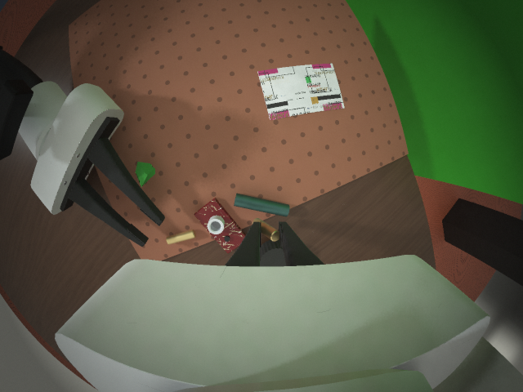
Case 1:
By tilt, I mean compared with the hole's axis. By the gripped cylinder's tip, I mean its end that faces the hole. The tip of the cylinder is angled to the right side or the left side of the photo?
It is angled to the left side.

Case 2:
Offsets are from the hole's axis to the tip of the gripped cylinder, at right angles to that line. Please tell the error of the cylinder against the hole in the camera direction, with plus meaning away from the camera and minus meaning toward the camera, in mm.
-10 mm

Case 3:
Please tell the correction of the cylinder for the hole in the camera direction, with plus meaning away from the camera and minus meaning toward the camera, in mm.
+10 mm

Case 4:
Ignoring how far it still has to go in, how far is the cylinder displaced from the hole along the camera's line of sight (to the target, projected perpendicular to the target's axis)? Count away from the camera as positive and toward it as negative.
-10 mm

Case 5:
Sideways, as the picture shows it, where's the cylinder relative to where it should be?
Too far right

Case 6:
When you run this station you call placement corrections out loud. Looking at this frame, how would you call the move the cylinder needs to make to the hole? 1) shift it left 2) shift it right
1

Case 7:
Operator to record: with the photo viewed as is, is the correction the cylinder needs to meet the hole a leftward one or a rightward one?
Leftward
